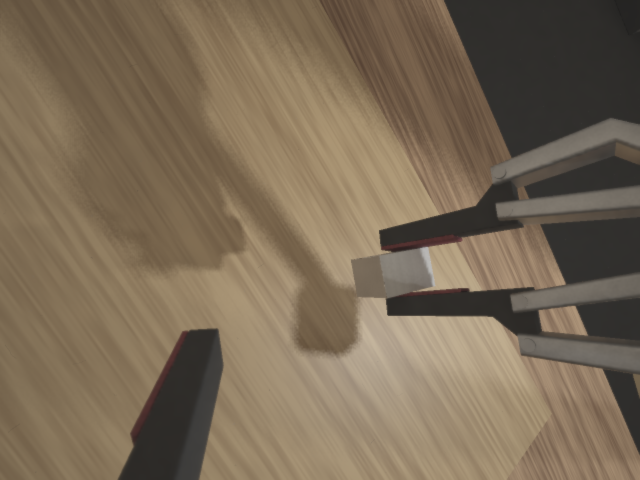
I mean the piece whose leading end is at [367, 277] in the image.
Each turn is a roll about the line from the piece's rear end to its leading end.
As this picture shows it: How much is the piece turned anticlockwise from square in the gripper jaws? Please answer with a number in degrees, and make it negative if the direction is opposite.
-4
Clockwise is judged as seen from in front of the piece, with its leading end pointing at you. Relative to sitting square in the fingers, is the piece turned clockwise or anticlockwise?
Clockwise
